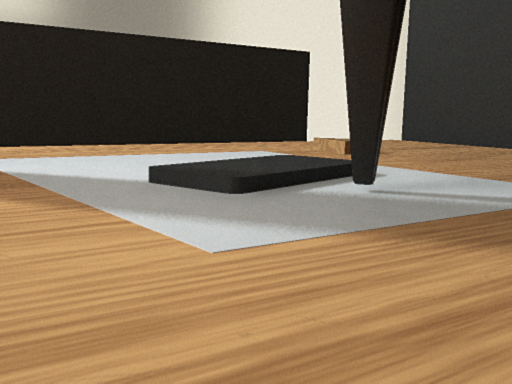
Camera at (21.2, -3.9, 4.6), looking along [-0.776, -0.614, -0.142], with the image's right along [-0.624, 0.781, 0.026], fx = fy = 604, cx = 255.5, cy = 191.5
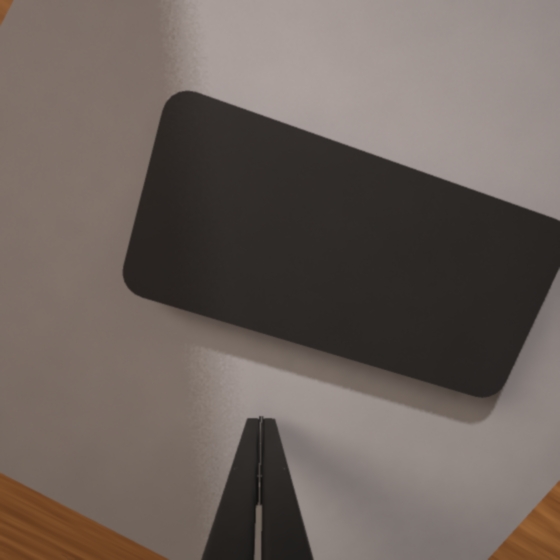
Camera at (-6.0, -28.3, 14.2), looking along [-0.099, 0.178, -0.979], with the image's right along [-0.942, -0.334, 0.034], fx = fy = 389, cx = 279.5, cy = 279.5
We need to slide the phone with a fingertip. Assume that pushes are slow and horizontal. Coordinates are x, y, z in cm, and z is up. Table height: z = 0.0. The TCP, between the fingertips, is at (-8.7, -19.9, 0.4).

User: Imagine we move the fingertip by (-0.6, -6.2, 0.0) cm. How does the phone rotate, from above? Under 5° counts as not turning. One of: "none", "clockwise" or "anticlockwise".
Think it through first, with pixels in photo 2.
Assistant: The push goes from (260, 427) to (330, 287).
In photo 2, it goes mostly up.
The center of mass is at (346, 256).
The push's line passes through the center of mass.
Pushing up, through the center of mass, slides it with almost no turn.
Answer: none

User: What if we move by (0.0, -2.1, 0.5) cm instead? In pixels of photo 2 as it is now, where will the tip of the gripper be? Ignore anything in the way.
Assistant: (279, 386)

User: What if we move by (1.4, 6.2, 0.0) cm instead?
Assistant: (179, 545)
